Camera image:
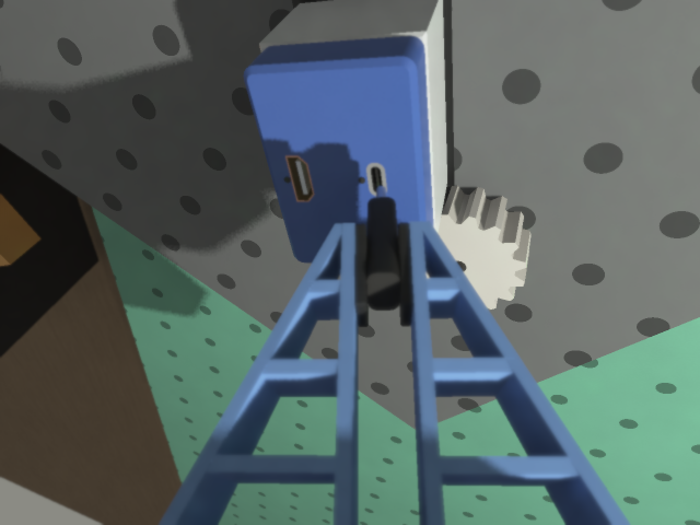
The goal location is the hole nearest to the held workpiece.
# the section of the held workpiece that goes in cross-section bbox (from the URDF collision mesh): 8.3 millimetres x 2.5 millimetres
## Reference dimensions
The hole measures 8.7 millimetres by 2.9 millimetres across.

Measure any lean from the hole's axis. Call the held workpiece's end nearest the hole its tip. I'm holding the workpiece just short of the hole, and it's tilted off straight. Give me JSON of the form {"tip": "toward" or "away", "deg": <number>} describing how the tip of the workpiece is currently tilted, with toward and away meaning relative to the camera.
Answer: {"tip": "away", "deg": 7}

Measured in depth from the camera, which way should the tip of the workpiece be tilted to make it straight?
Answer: Toward the camera

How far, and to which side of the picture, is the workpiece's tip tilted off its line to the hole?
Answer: 10° to the left

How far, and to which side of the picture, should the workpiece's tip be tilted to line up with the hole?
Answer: 10° to the right

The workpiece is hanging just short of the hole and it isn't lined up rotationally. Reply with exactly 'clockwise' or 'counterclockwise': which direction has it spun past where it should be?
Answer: clockwise

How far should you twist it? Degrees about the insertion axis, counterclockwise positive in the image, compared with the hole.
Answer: +5

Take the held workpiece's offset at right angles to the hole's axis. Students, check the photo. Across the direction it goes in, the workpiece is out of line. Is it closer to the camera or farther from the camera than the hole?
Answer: Closer

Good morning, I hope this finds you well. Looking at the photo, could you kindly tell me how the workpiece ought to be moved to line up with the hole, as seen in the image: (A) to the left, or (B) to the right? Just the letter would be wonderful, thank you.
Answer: A
